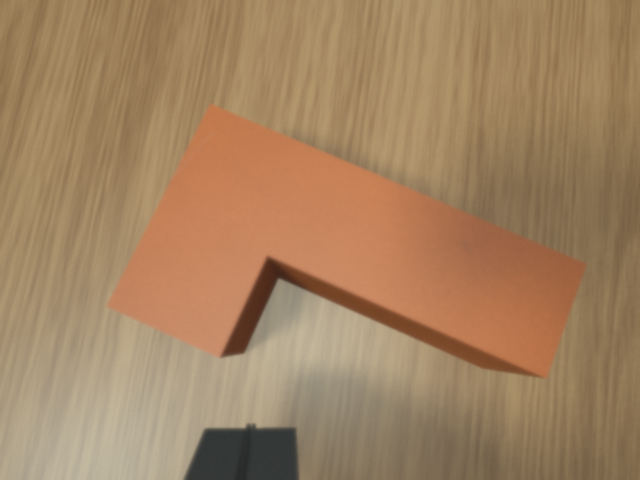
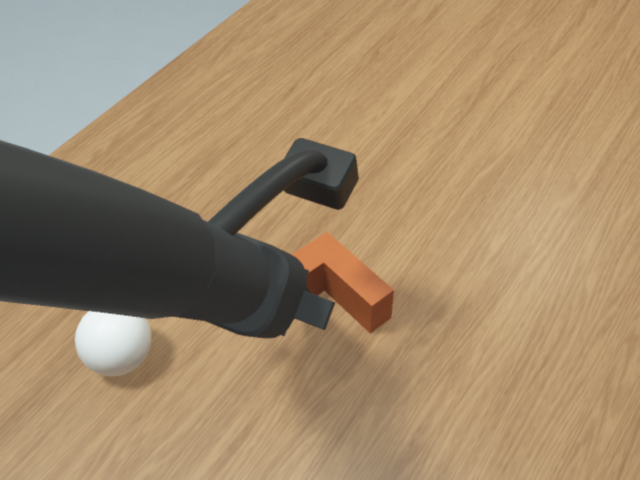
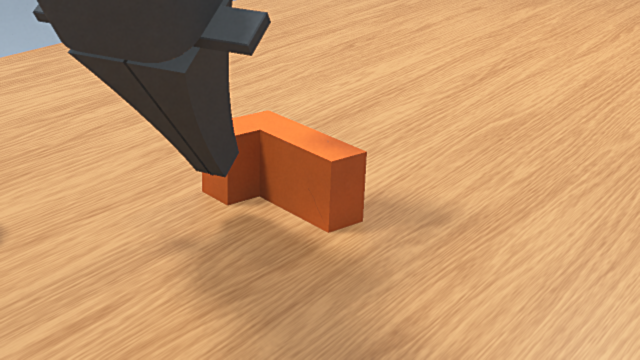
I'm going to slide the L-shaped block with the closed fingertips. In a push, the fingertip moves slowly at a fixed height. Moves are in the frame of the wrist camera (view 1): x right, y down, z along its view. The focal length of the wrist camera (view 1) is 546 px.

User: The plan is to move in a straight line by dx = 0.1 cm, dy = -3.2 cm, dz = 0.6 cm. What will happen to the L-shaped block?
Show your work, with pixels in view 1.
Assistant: The push goes from [253, 454] to [260, 267].
In view 1, it goes mostly up.
The center of mass is at [330, 259]. Projected to the push's height, it's at [332, 250].
The push's line passes left of the center of mass.
Pushing up, left of the center of mass, turns it clockwise.
Answer: It slides, and turns clockwise by about 25° (seen from above).

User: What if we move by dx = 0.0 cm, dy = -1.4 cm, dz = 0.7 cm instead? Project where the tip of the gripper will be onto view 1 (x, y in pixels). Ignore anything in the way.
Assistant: [257, 365]
